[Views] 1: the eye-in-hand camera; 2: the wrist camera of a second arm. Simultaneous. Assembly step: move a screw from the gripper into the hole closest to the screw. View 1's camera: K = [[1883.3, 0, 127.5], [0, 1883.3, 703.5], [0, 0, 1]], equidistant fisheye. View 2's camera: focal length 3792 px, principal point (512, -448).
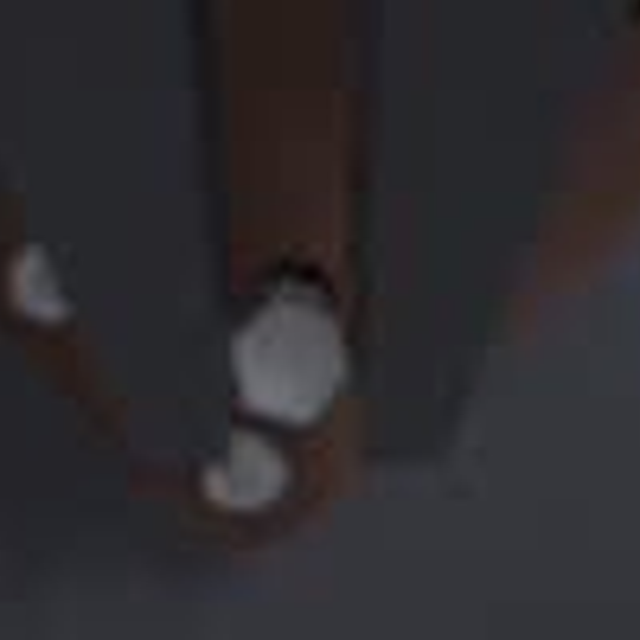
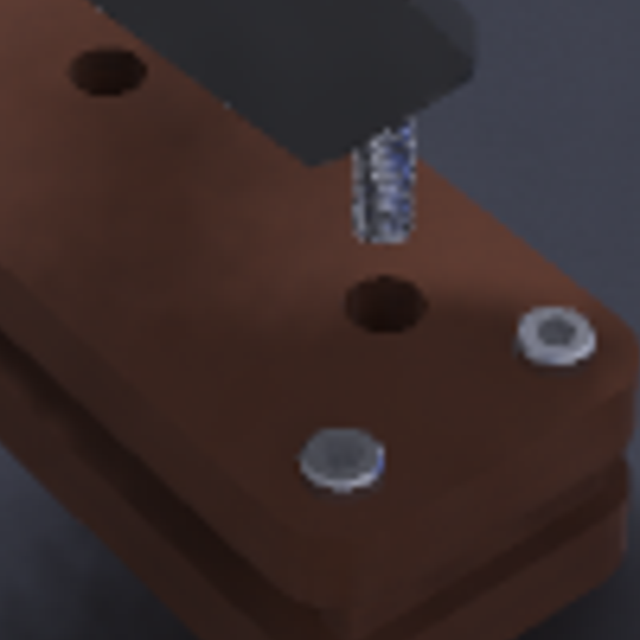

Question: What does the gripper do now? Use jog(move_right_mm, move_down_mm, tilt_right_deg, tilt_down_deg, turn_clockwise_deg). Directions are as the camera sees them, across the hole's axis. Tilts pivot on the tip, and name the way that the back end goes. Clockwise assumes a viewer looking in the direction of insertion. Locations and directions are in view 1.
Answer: jog(0.4, 0.3, 0, 0, 0)
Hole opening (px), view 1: (295, 300)
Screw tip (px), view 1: (289, 310)
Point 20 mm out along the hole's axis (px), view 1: (297, 349)
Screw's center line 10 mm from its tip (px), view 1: (290, 334)
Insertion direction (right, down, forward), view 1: [0.08, -0.34, 0.94]
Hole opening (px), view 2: (385, 304)
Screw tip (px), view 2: (382, 226)
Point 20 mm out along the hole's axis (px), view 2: (393, 63)
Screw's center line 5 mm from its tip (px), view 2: (384, 166)
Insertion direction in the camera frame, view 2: [-0.04, 0.86, 0.51]
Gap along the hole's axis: 7.0 mm
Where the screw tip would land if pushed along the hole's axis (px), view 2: (380, 308)
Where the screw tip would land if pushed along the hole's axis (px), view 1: (289, 295)
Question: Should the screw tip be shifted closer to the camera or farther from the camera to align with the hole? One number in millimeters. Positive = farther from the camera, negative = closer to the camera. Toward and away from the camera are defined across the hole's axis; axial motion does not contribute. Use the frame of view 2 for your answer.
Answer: 0.4
